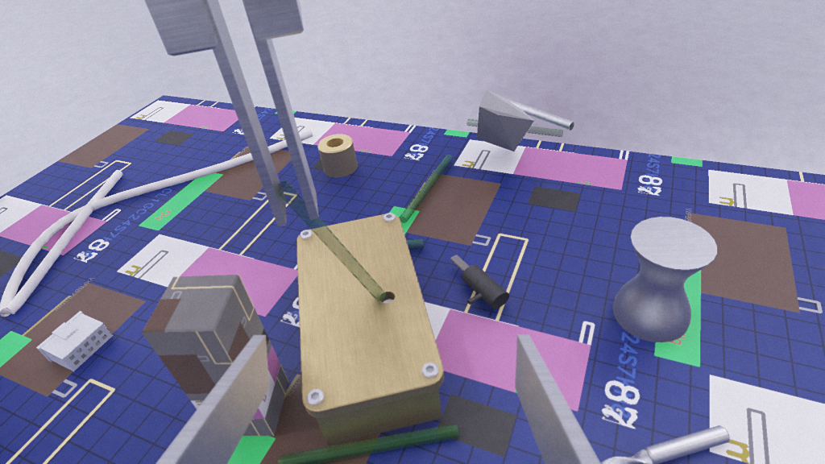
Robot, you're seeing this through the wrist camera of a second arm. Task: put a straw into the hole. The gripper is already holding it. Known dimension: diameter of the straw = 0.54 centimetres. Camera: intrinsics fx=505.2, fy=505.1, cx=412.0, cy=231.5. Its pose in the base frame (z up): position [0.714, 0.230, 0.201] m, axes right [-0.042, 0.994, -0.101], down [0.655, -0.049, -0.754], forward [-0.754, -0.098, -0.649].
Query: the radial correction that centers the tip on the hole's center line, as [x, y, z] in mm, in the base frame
[-0.1, 3.0, 0.0]

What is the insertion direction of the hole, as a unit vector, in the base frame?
[0.00, 0.00, -1.00]

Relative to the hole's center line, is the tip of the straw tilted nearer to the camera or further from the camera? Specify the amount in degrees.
0 degrees

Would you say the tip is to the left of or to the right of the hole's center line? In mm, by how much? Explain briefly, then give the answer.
Tip at (380,295), hole at (387,297)
Gap along the axis ≈ 1.1 mm
Pushed straight in, it lands at (380,297)
Its miss has a component of 6.4 px to the left
Scale that way ≈ 2.2 px/mm
Offset = 6.4 / 2.2 = 2.9 mm
Final answer: 2.9 mm left

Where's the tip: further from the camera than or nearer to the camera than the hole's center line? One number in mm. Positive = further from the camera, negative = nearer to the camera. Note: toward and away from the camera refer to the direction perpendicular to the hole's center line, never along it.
+0.6

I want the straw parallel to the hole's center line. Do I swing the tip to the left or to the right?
left
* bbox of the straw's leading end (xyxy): [375, 290, 385, 300]
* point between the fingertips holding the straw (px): (298,210)
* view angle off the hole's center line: 43 degrees
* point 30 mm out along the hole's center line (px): (377,249)
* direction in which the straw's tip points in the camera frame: [0.45, 0.62, 0.64]
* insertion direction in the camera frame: [0.10, 0.75, 0.65]
